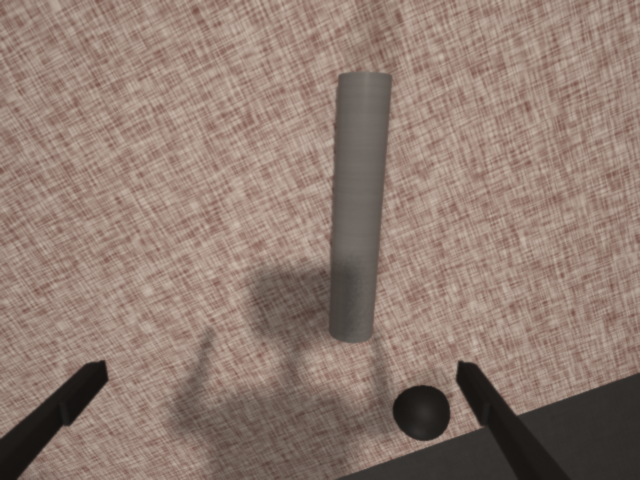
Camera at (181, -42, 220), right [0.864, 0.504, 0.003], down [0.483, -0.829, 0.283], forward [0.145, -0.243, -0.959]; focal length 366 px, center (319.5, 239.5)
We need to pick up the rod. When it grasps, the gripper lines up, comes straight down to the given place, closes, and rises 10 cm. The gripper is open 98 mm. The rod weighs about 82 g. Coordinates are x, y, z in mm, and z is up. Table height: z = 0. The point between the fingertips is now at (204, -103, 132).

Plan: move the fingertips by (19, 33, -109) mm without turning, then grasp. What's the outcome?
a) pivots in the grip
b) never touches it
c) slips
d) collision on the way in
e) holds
c

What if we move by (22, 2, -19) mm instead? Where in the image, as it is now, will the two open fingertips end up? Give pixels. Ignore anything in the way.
(202, 359) and (491, 359)

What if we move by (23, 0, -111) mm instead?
(251, 268) and (420, 268)

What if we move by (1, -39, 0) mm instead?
(64, 465) and (383, 465)

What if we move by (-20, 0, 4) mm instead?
(26, 347) and (400, 347)

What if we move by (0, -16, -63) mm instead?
(170, 310) and (386, 310)

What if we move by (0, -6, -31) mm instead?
(148, 328) and (415, 329)

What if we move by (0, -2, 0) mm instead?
(104, 374) and (451, 374)
